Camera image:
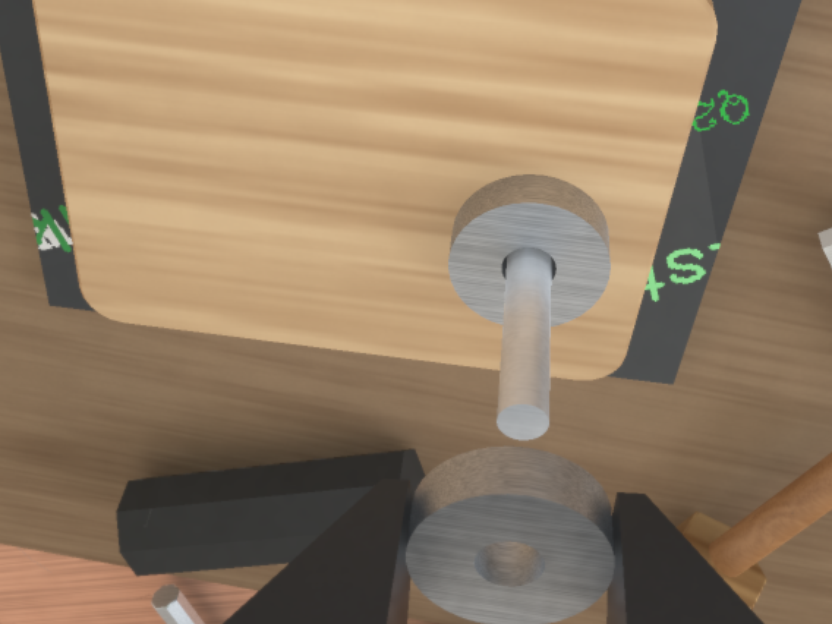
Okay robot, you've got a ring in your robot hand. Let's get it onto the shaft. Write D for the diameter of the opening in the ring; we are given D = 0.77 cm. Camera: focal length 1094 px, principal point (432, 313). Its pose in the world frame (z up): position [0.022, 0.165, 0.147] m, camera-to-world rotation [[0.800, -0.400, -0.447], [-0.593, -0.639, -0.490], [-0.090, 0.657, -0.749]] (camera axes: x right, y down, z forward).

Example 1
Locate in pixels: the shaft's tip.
(522, 422)
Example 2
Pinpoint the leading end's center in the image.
(511, 514)
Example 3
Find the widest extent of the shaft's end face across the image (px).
52
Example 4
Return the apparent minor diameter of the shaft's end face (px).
36
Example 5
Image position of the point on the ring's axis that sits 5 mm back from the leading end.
(509, 549)
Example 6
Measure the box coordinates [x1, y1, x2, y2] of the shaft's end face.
[496, 404, 549, 440]
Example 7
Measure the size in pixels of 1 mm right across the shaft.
8.4
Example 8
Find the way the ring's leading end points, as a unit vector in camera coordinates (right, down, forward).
[0.08, -0.63, 0.77]
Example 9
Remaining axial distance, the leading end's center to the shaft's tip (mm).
11.8 mm
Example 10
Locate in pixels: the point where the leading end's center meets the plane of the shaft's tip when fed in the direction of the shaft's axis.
(514, 436)
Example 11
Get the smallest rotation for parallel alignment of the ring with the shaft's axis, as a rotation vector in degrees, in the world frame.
[1, -2, 0]
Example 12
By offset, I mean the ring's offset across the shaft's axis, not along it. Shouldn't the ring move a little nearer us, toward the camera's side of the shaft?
Yes
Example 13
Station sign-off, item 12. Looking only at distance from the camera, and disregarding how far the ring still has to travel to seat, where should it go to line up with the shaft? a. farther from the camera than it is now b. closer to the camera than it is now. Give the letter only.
b
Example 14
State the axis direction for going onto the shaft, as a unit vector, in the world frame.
[0.00, 0.00, -1.00]
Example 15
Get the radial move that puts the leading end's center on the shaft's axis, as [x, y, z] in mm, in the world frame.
[2.3, 1.6, 0.0]
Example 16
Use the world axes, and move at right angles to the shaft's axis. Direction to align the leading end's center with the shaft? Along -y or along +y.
+y
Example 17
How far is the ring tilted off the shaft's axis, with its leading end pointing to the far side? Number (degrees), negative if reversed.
2
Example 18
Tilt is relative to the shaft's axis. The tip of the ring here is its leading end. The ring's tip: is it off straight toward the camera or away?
Away, by 2°.
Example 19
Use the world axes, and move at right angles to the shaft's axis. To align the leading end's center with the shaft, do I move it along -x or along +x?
+x
